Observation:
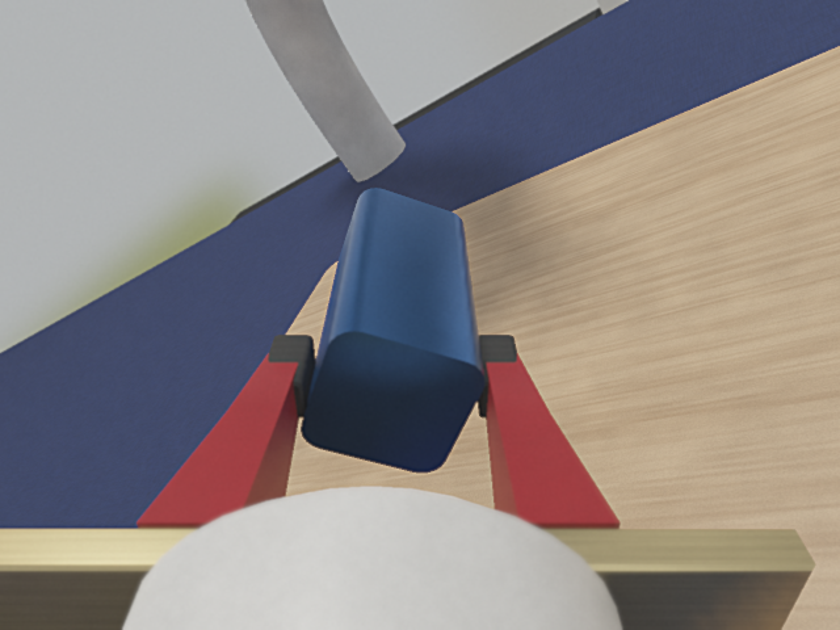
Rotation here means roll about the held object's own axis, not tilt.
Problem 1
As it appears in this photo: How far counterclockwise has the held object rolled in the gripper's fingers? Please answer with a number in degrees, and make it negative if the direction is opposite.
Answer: -20

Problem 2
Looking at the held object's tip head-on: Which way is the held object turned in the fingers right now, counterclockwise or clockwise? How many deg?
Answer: 20° counterclockwise

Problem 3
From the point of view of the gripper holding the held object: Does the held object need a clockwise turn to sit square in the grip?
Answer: no
